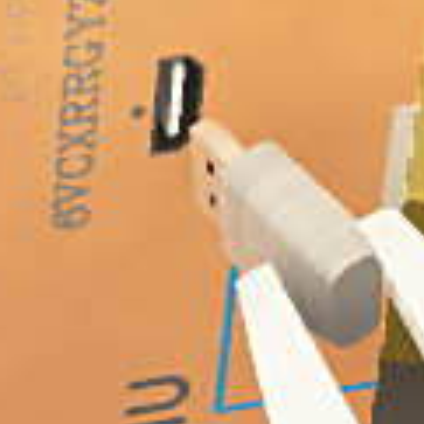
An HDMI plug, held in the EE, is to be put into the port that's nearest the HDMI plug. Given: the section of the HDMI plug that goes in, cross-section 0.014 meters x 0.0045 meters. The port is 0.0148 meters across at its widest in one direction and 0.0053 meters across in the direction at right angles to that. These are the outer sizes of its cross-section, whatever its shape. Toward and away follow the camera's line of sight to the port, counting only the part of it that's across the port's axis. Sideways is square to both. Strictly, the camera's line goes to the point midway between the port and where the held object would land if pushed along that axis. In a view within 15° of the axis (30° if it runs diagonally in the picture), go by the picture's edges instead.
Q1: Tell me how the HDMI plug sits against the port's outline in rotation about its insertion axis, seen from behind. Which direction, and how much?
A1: Counterclockwise, 10.4 degrees
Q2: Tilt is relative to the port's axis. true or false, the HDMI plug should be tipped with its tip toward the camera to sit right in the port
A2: false
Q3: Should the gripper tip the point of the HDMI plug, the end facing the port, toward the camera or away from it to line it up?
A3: Away from it
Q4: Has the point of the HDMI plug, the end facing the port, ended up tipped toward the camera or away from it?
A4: Toward the camera
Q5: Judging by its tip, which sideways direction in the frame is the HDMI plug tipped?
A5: Left
